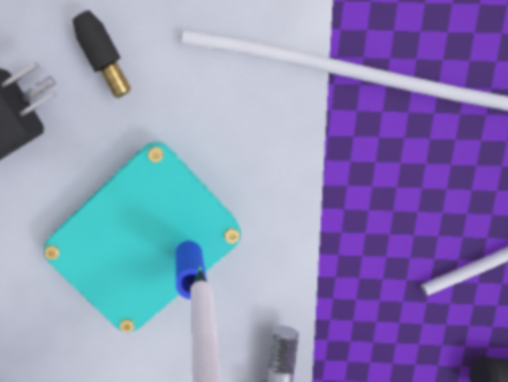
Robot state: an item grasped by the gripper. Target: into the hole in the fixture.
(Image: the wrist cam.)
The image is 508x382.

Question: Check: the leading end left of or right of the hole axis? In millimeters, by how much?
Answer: right, 3.8 mm
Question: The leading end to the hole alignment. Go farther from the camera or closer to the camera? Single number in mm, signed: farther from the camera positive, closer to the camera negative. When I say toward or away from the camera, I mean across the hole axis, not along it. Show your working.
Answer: Leading end at [200, 267], hole at [191, 284]
Gap along the axis ≈ 5.7 mm
Pushed straight in, it lands at [199, 261]
Its miss has a component of 21.7 px closer to the camera
Scale that way ≈ 2.56 px/mm
Offset = 21.7 / 2.56 = 8.5 mm
Answer: 8.5
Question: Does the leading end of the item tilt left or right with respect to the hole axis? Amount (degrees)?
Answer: right, 2°
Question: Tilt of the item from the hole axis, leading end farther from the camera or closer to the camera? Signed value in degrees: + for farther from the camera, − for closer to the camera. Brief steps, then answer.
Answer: Leading end at [200, 267]
50 mm back along its center line: [205, 365]
If it were straight, that would be at [209, 336]
The difference has a component of 29.5 px farther from the camera
At about 3.51 px/mm, that's 29.5 / 3.51 = 8.4 mm
Its back end leans asin(8.4 / 50) = 10° that way, so its leading end points closer to the camera
Answer: -10
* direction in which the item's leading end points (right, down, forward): [0.06, -0.41, 0.91]
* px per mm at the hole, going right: 2.7
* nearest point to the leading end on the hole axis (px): [191, 290]
